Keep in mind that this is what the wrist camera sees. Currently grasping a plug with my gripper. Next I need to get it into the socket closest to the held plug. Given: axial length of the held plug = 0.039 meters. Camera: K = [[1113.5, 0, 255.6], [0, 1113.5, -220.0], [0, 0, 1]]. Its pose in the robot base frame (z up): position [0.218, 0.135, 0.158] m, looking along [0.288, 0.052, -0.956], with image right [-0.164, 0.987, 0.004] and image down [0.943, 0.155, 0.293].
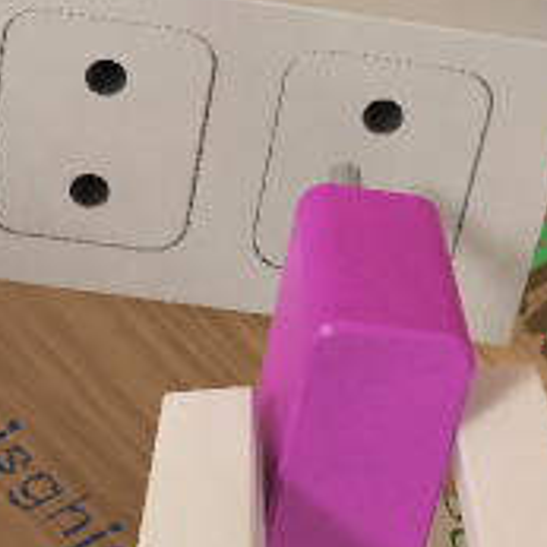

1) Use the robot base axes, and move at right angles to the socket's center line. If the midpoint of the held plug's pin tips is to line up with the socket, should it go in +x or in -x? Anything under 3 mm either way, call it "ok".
ok

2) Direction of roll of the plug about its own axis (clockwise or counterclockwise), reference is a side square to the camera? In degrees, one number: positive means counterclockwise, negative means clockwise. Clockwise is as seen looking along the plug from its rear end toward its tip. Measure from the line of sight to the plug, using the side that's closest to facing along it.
-15

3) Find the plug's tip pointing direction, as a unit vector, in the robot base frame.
[0.00, 0.00, -1.00]

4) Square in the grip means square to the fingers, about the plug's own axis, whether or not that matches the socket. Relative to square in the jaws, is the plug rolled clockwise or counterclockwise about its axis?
clockwise

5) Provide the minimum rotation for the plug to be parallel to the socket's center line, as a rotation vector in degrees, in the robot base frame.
[0, 0, 0]

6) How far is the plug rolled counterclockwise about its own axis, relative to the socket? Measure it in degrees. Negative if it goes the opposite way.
0

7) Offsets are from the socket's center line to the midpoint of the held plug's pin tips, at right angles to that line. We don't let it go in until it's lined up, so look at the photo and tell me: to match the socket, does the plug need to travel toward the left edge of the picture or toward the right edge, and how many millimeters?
Toward the right edge, 6.5 mm

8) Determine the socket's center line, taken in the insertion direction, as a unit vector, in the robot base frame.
[0.00, 0.00, -1.00]

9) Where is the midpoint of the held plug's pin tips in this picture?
[331, 232]

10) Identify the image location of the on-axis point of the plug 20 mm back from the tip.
[342, 347]

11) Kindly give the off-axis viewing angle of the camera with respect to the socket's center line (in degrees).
37

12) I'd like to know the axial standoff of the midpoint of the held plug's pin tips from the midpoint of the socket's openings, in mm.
11.0

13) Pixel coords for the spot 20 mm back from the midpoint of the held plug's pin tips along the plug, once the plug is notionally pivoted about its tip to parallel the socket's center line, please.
[342, 347]
